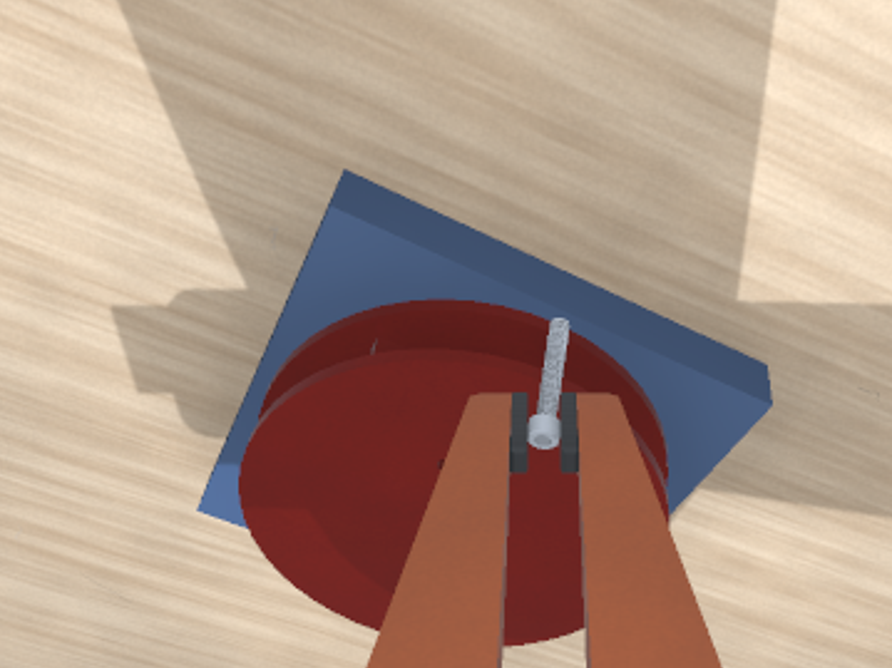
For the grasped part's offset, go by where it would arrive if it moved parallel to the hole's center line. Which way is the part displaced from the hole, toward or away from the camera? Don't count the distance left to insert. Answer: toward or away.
toward
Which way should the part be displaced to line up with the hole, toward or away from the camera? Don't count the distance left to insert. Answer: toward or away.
away
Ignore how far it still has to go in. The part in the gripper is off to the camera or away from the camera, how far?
To the camera, 34.8 mm.
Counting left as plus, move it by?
15.2 mm
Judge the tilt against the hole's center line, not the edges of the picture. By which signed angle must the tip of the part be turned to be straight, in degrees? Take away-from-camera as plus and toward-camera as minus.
+11.5°
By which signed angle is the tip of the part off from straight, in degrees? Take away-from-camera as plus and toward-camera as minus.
-11.5°
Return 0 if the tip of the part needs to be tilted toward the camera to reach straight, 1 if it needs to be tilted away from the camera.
1
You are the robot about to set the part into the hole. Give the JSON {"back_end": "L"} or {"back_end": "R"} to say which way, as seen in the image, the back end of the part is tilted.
{"back_end": "L"}
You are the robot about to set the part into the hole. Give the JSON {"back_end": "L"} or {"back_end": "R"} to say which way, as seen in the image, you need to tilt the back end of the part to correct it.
{"back_end": "R"}
